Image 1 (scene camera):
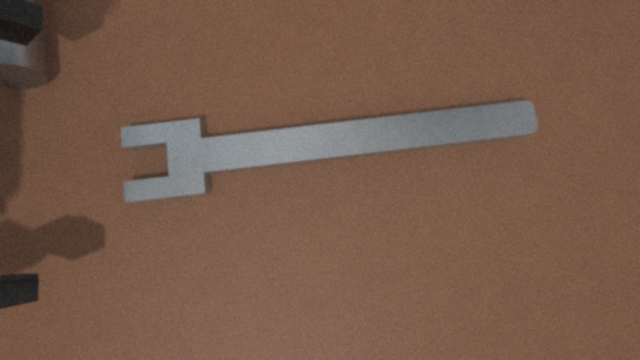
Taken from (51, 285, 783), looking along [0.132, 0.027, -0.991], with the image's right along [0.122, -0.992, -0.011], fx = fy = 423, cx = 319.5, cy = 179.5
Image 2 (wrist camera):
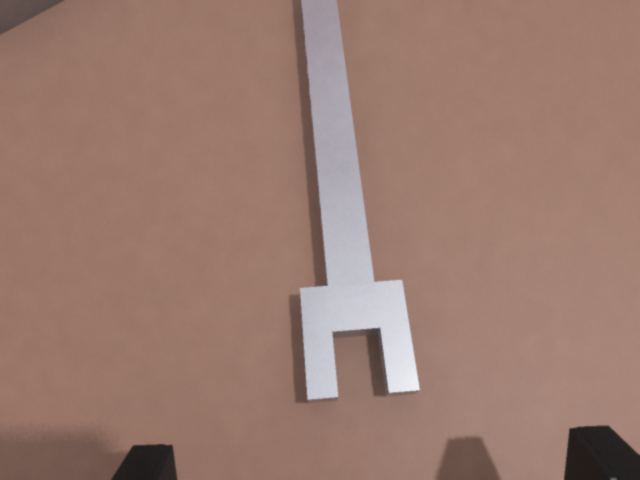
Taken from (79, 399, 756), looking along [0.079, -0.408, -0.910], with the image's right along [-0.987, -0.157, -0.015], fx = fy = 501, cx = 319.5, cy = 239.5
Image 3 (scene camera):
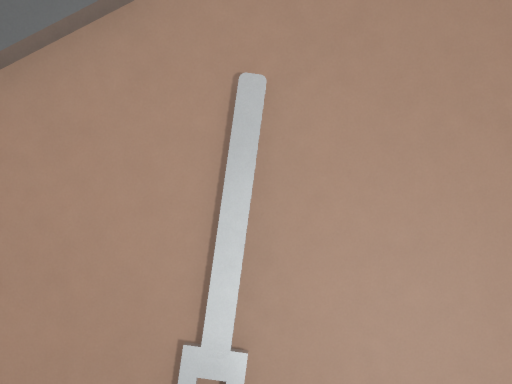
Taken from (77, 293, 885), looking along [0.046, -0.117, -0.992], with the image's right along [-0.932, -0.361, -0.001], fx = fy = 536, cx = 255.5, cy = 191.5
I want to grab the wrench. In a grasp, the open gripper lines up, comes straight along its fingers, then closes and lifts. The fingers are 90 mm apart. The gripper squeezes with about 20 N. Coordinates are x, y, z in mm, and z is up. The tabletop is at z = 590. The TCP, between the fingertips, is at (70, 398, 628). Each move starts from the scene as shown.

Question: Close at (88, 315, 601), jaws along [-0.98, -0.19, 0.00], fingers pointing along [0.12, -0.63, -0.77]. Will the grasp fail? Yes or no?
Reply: No

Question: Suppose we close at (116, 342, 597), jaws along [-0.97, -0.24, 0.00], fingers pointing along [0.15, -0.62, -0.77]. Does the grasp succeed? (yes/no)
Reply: no

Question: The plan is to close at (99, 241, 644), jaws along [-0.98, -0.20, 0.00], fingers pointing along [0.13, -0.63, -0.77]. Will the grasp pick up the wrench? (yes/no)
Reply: no
